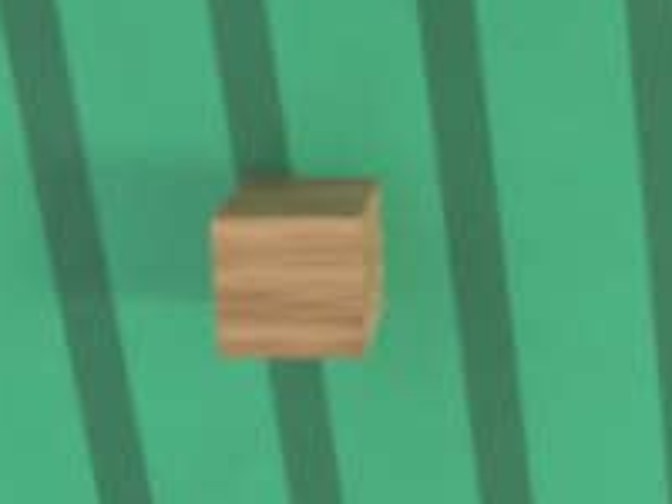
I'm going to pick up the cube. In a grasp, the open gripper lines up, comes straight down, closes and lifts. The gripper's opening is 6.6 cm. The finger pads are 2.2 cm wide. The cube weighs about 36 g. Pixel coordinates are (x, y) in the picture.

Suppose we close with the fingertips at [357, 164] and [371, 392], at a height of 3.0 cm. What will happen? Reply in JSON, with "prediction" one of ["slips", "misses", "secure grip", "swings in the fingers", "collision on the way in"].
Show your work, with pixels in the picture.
Way in: clear.
The fingers overlap it by 1.0 cm from their tips.
Width at the pads: 3.8 cm
Once gripped, the pads press on it head-on.
Weight: about 36 g
Center of mass: [302, 264], 1.6 cm horizontally from the middle of where it's gripped
The pads can hold that.
Answer: {"prediction": "secure grip"}
